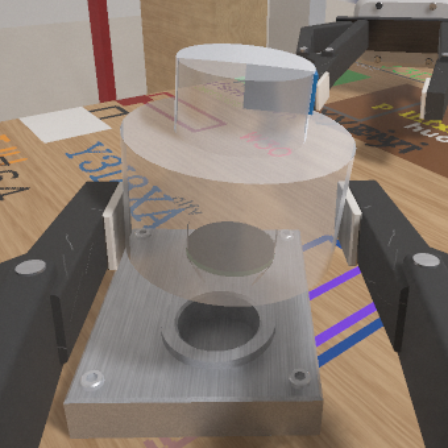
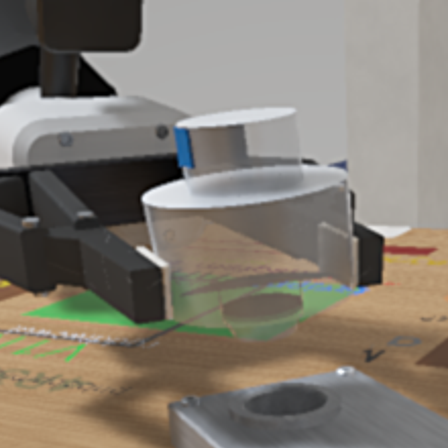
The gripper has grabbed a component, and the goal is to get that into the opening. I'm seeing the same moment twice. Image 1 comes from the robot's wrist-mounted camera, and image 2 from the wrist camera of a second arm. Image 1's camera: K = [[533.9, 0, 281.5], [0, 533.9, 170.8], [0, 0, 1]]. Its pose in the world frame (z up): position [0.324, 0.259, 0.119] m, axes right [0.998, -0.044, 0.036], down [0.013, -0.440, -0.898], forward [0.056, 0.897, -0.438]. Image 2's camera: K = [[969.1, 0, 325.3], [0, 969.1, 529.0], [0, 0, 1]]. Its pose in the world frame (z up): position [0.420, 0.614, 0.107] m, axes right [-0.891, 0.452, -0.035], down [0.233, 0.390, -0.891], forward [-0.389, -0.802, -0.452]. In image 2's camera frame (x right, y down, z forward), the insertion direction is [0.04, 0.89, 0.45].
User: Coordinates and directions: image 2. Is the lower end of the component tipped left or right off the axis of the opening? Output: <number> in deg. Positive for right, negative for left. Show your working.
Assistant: Lower end at (265, 332)
50 mm back along its center line: (239, 138)
If it were straight, that would be at (252, 136)
The difference has a component of 13.4 px left
At about 4.0 px/mm, that's 13.4 / 4.0 = 3.4 mm
Its upper end leans asin(3.4 / 50) = 4° that way, so its lower end points right
Final answer: 4

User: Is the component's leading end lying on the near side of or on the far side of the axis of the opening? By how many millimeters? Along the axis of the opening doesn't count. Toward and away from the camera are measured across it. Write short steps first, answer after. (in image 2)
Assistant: Image 2: lower end at (265, 332), opening at (284, 400)
Image 1: lower end at (229, 269), opening at (219, 318)
Let g be the gap along the axis, d the offset away from image 2's camera, and s the offset to the right in image 2
s ≈ -4.2 mm
In image 2 it looks 18.9 mm out along the axis: 0.94 g + 0.33 d = 18.9
In image 1 it looks 12.1 mm out along the axis: 0.75 g - 0.59 d + 0.31 s = 12.1
Solving: g = 19.4 mm, d = 2.0 mm
Final answer: 2.0 mm to the far side

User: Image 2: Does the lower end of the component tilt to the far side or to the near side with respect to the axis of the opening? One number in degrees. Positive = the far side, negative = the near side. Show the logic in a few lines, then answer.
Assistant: If it were straight, the component would be seen about 75° from end-on
It's seen about 73° from end-on
Its upper end leans 75 - 73 = 2° to the near side, so its lower end points to the far side
Final answer: 2

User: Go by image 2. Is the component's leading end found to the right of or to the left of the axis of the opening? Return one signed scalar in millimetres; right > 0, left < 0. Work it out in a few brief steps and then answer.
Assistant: Lower end at (265, 332), opening at (284, 400)
Gap along the axis ≈ 19.4 mm
Pushed straight in, it lands at (269, 399)
Its miss has a component of 15.0 px left
Scale that way ≈ 3.54 px/mm
Offset = 15.0 / 3.54 = 4.2 mm
Final answer: -4.2
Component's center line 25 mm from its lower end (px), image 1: (236, 184)
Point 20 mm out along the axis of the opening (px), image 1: (217, 260)
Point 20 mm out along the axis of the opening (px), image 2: (280, 331)
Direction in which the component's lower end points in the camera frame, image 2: [0.10, 0.87, 0.48]
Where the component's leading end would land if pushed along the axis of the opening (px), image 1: (229, 327)

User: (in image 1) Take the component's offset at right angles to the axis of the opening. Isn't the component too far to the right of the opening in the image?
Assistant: Yes

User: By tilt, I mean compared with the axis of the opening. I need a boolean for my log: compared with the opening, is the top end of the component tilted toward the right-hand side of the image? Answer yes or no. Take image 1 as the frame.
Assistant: yes
